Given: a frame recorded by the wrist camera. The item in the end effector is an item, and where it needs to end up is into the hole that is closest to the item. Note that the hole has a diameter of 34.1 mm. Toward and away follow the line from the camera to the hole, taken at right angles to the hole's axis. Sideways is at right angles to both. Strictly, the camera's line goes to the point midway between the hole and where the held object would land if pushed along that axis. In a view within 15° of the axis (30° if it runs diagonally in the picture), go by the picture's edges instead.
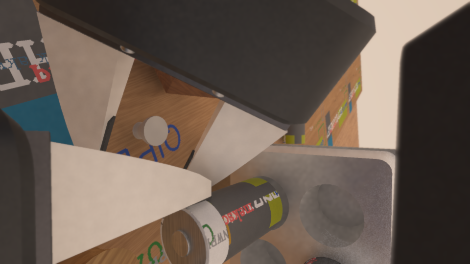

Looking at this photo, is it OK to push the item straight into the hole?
Not yet. Tilt the item's rear end 5.7° closer to the camera, pivoting on its tip. Shift the item 1 mm down in the image and 1 mm closer to the camera. Then guide it straight in.
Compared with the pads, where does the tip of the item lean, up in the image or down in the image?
up
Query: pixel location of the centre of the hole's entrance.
(263, 203)
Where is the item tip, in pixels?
(259, 203)
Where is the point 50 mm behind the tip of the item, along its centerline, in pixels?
(200, 233)
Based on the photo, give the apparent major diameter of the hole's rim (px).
56 px
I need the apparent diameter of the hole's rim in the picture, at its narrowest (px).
46 px
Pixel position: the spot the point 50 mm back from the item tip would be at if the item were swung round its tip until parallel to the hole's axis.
(207, 230)
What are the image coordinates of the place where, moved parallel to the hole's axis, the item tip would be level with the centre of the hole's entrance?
(261, 202)
